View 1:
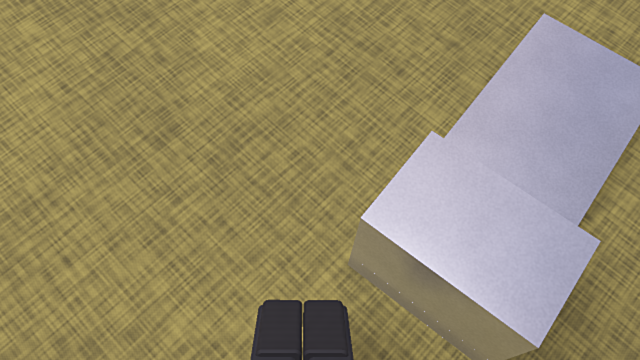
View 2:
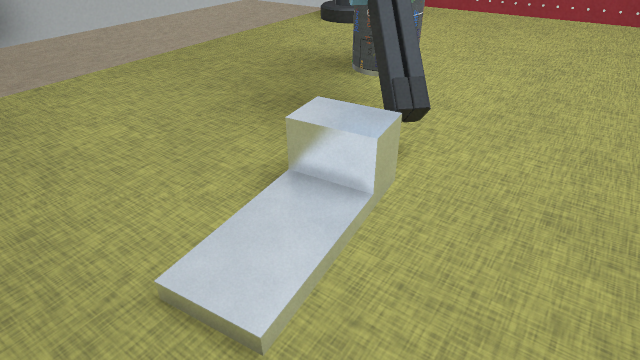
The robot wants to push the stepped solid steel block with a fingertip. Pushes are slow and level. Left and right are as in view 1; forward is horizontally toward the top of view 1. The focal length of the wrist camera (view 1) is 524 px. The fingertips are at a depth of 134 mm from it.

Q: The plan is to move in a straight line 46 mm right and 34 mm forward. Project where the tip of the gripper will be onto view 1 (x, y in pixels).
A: (466, 218)

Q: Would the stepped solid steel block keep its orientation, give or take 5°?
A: Yes.

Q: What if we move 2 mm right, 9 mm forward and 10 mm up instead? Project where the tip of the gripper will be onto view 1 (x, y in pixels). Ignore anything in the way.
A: (309, 292)

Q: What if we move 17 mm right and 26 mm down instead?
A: (358, 350)

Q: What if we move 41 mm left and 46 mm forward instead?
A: (163, 174)

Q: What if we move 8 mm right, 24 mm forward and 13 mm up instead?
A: (336, 232)
